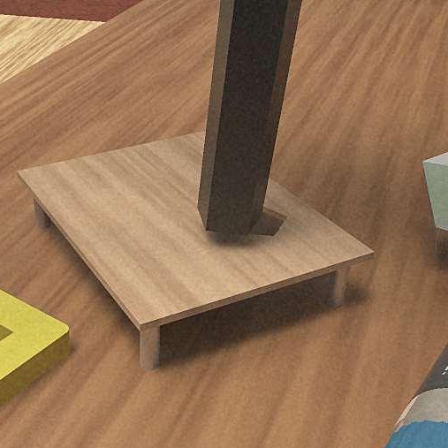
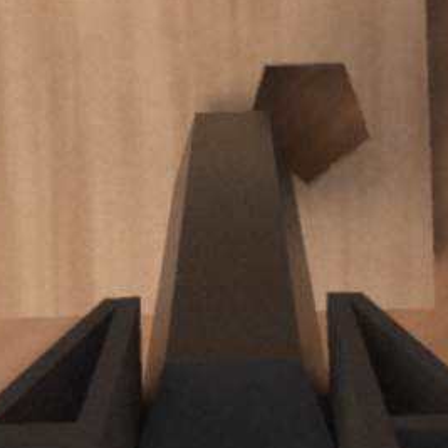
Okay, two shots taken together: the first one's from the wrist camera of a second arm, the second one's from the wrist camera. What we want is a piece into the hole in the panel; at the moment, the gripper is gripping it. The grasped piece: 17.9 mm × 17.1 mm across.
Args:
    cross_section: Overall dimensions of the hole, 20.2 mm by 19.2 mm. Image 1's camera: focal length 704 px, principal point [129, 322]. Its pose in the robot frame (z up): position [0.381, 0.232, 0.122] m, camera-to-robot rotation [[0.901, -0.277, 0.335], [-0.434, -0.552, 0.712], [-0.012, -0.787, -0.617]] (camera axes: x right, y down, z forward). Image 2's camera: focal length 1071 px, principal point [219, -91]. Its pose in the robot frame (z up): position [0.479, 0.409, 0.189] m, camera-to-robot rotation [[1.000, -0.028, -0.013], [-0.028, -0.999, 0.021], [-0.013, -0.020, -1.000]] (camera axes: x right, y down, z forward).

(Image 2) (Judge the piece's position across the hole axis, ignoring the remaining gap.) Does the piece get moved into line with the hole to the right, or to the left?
right
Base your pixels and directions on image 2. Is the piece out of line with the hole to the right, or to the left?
left
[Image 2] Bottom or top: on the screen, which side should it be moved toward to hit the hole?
top
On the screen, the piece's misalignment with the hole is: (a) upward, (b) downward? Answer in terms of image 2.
(b) downward
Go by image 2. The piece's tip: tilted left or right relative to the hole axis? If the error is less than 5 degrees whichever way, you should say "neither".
neither
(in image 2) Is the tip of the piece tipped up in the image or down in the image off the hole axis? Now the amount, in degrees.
5 degrees up
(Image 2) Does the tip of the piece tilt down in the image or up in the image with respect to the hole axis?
up
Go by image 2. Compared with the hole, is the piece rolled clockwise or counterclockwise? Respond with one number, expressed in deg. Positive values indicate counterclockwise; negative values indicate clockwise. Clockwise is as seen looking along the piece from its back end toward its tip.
0
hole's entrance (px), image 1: [252, 218]
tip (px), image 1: [228, 217]
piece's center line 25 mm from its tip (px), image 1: [240, 134]
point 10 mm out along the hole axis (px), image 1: [255, 187]
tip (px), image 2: [232, 160]
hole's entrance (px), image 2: [306, 119]
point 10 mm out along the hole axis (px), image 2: [311, 131]
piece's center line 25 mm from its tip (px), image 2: [233, 220]
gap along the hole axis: 5.9 mm
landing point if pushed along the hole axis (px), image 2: [232, 152]
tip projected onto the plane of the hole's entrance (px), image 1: [226, 235]
